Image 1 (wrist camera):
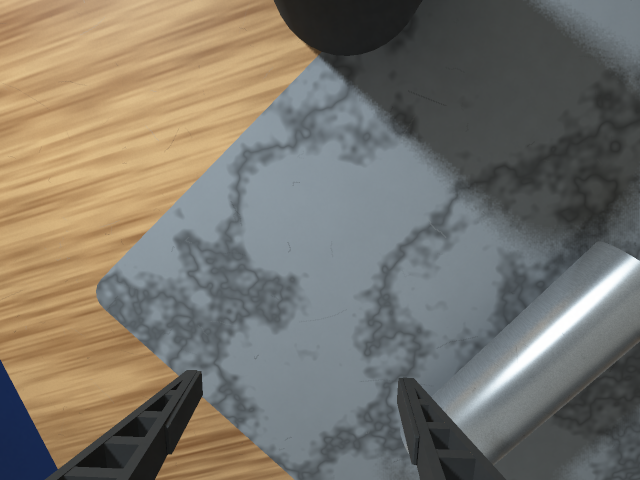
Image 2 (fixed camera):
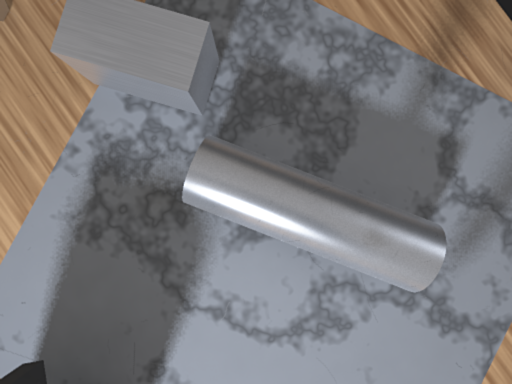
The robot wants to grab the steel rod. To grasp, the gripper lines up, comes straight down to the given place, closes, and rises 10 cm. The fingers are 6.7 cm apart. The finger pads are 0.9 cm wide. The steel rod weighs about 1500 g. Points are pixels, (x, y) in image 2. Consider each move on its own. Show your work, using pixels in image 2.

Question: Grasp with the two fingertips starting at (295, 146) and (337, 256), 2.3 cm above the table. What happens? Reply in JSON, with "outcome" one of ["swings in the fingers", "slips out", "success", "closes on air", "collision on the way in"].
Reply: Way in: a finger hits the steel rod at (350, 258).
Answer: {"outcome": "collision on the way in"}

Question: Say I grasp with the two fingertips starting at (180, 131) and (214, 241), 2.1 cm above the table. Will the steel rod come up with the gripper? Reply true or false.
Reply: Way in: clear.
The fingers overlap it by 2.1 cm from their tips.
They meet a corner or a slope.
That's too steep for friction to hold.
Answer: false
